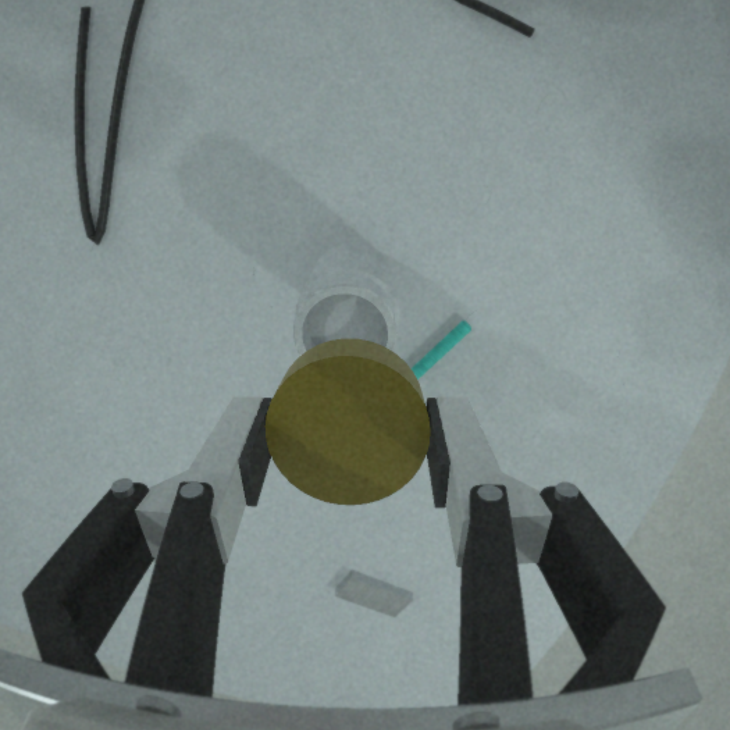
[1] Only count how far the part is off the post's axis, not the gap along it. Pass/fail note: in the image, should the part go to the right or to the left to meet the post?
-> To the left
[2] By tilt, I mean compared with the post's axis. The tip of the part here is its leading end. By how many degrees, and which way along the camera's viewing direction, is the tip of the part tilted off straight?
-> 7.1° away from the camera
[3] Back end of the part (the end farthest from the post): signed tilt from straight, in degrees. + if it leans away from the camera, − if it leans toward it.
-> -7.1°
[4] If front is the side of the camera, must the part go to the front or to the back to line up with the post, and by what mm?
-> To the front, 5.2 mm.
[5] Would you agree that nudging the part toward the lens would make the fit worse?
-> No
